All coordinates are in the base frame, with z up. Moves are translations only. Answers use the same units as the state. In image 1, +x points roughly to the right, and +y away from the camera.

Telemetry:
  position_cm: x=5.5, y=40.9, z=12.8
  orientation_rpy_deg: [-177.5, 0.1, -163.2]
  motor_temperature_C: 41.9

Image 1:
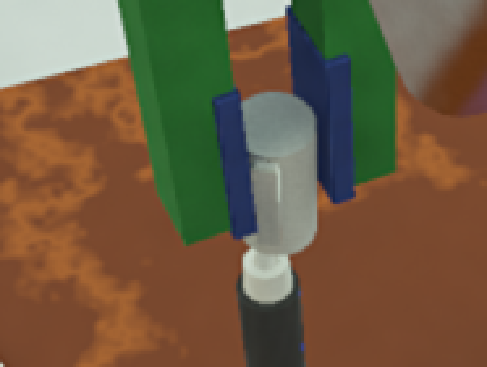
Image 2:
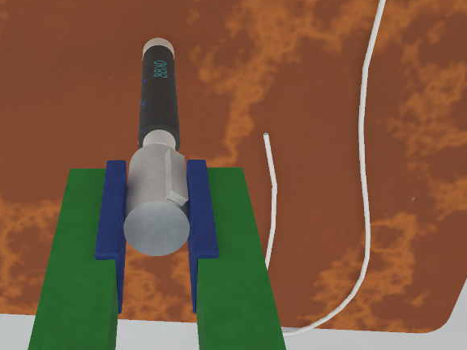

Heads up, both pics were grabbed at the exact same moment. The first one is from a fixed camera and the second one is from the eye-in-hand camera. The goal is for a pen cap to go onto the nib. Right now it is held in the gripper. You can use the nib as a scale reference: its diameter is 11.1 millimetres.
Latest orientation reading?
[-177.5, 0.1, -163.2]
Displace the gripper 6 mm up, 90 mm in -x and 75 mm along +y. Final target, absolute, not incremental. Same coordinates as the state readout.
x=-3.5, y=48.4, z=13.4
